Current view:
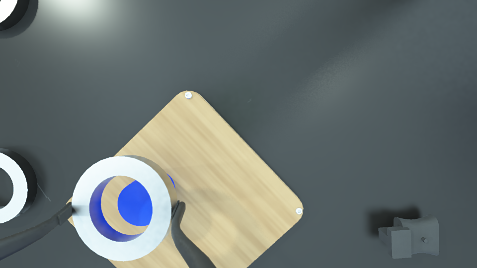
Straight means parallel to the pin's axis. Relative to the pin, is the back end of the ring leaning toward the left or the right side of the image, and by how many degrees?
Toward the left side, 6 degrees
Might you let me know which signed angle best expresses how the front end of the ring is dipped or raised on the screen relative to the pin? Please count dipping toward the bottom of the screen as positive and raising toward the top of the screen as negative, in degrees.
+5°
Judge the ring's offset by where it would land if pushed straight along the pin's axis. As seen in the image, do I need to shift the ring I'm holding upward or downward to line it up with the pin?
downward
